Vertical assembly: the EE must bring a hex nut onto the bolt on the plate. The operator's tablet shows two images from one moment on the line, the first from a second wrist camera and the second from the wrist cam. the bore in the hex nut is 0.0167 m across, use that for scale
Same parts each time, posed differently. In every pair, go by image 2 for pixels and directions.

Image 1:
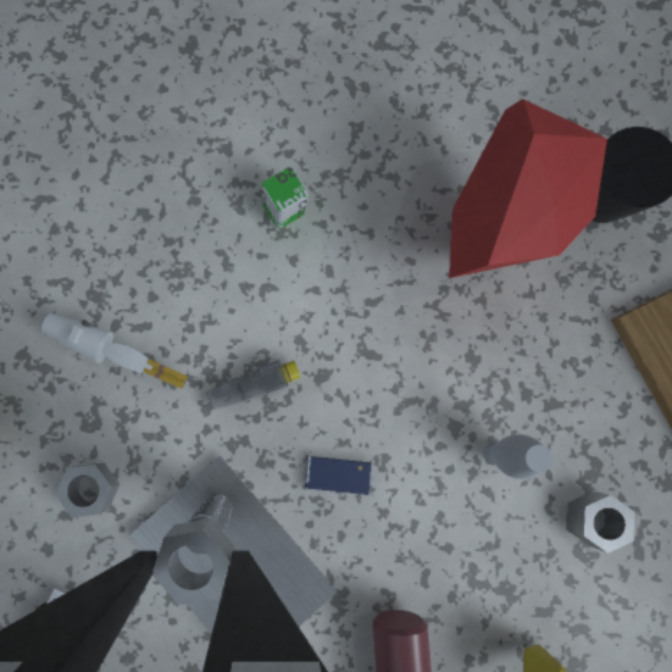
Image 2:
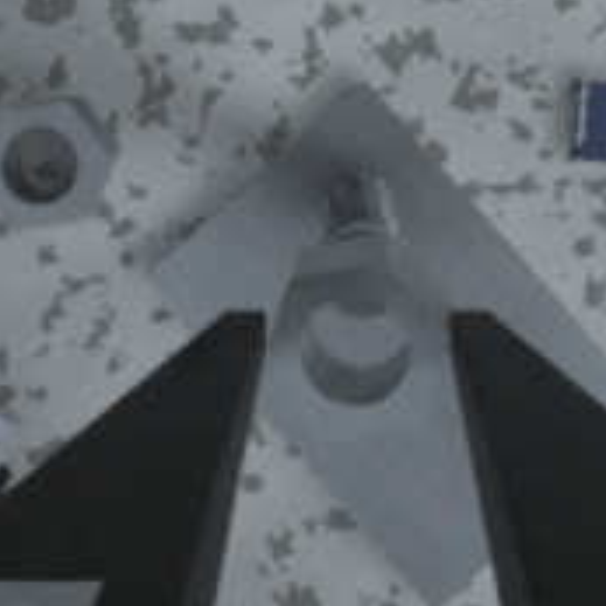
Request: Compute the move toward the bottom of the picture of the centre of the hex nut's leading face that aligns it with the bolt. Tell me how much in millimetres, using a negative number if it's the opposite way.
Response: -6.1
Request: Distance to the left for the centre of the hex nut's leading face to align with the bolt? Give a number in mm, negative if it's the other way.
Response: -0.5
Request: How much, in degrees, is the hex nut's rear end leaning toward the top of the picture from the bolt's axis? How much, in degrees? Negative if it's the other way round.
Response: -7
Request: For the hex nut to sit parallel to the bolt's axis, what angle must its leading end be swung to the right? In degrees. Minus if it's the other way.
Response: -4

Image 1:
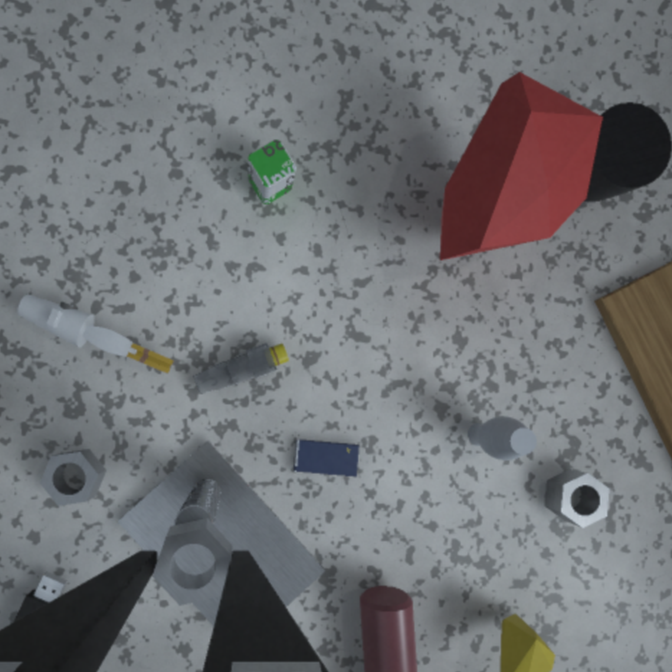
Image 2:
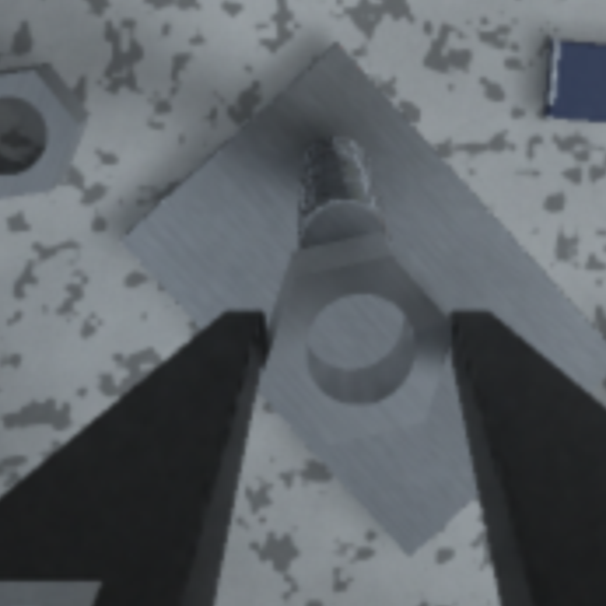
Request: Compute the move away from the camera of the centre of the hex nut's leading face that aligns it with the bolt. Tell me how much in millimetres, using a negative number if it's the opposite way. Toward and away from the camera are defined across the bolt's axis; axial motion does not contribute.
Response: -10.5
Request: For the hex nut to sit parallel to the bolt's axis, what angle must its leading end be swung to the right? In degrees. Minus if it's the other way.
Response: 3

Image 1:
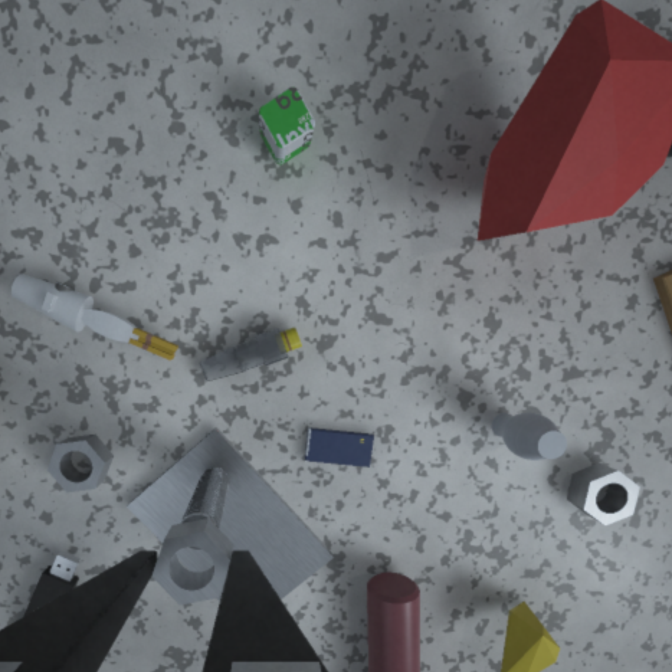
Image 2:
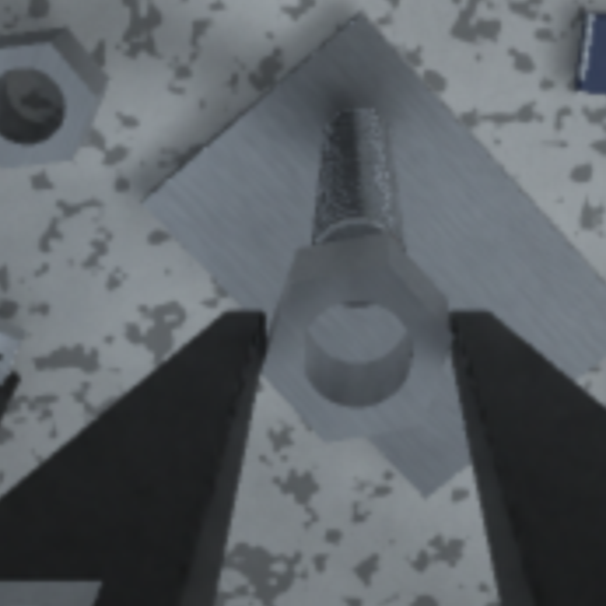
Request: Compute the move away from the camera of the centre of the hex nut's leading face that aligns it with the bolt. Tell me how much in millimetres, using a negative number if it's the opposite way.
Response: -7.7
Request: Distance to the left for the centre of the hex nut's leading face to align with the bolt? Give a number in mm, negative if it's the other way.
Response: -0.2
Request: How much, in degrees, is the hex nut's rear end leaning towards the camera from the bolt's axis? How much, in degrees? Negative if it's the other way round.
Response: 3
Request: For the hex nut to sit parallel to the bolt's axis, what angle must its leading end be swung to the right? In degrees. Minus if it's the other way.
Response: 0

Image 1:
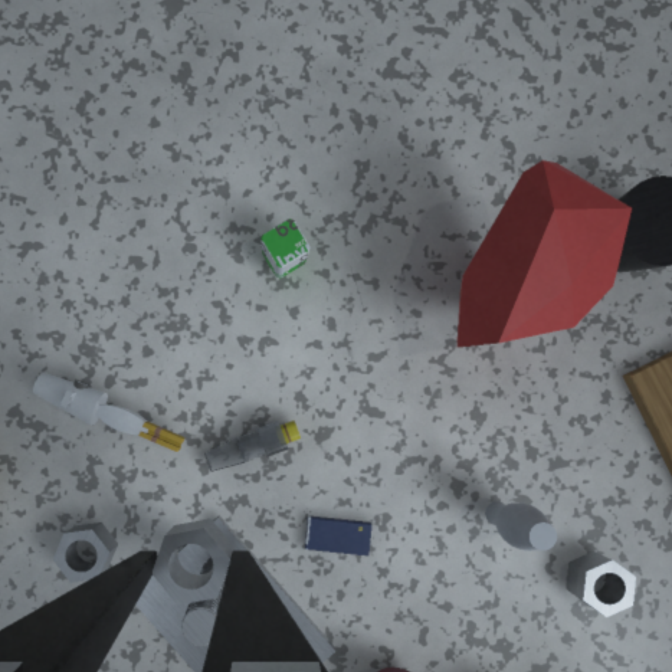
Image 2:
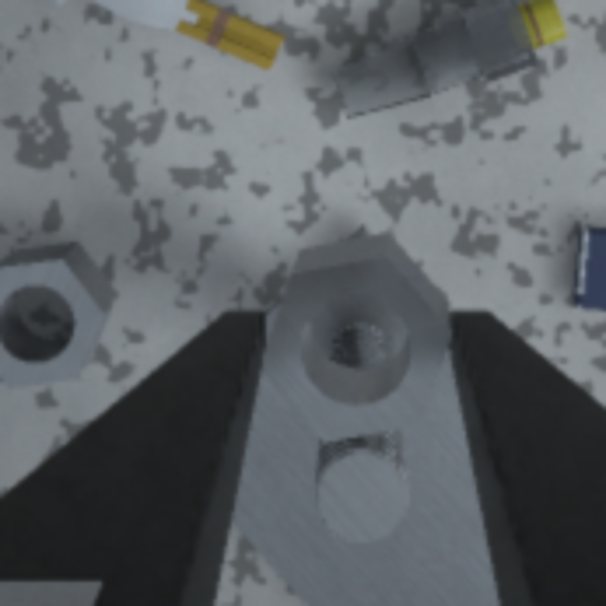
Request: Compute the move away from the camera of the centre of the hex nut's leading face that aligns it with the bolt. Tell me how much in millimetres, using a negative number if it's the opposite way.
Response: 30.6
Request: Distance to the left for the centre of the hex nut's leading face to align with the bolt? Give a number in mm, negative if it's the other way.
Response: -0.1
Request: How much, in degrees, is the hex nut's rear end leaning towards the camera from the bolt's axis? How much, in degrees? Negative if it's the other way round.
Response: 0
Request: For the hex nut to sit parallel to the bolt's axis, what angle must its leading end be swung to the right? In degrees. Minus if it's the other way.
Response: -3

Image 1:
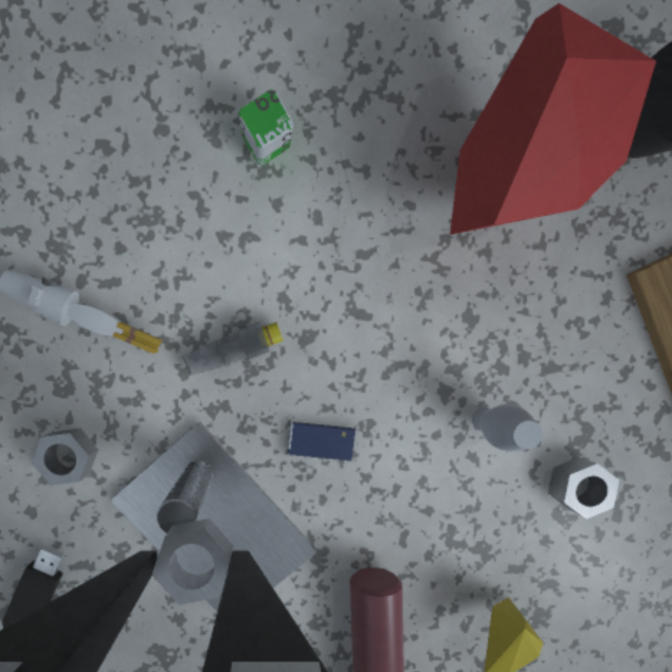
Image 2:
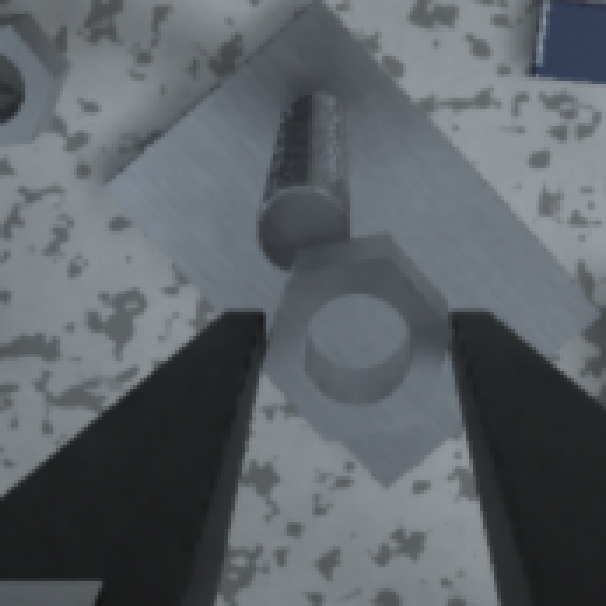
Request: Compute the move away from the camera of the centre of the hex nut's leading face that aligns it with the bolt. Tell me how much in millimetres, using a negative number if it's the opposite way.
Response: -12.4
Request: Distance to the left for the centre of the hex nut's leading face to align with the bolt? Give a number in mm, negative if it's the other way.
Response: 9.7
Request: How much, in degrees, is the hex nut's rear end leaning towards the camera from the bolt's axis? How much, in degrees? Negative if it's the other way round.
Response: 7
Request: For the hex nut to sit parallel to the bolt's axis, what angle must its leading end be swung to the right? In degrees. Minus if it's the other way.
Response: 0
